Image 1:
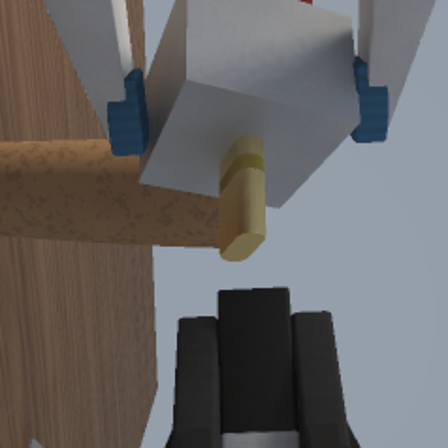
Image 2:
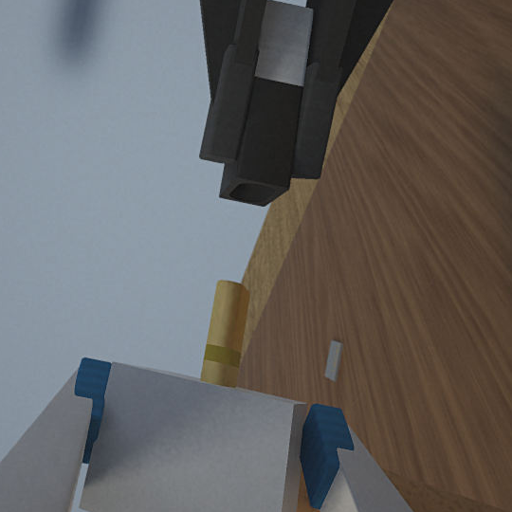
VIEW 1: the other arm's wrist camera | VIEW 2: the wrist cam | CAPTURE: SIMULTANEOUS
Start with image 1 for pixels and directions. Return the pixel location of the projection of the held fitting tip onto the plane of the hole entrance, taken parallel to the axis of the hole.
(245, 339)
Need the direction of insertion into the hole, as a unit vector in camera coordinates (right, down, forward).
[0.03, 0.92, -0.40]
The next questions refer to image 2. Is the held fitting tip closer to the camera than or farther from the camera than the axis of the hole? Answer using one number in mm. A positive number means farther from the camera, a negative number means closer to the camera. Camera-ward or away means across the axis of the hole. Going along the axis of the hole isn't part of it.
12
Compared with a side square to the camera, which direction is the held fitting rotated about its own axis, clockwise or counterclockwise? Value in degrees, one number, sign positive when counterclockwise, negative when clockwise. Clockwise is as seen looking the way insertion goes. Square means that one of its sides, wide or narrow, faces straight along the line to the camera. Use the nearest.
13
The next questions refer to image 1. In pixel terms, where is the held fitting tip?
(242, 248)
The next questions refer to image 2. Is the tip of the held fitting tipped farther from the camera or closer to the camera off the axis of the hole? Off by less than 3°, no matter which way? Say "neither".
Farther
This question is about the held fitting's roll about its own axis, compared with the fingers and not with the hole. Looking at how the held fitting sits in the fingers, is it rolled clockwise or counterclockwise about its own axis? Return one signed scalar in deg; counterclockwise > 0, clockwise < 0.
24
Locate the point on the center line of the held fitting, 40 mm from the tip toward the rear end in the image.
(204, 468)
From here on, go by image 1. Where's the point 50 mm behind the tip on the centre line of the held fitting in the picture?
(239, 54)
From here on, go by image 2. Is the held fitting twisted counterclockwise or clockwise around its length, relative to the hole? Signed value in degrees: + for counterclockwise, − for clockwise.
24
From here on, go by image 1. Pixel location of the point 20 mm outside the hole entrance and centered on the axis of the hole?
(250, 219)
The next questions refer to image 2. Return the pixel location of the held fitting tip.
(234, 286)
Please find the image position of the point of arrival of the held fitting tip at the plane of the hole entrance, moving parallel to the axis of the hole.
(247, 205)
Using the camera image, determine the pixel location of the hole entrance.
(251, 193)
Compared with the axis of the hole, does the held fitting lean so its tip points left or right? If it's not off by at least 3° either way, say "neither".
neither
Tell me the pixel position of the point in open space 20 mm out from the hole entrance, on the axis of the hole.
(237, 280)
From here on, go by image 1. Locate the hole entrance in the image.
(254, 314)
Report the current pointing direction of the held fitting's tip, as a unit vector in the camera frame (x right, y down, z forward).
[0.01, 0.95, -0.32]
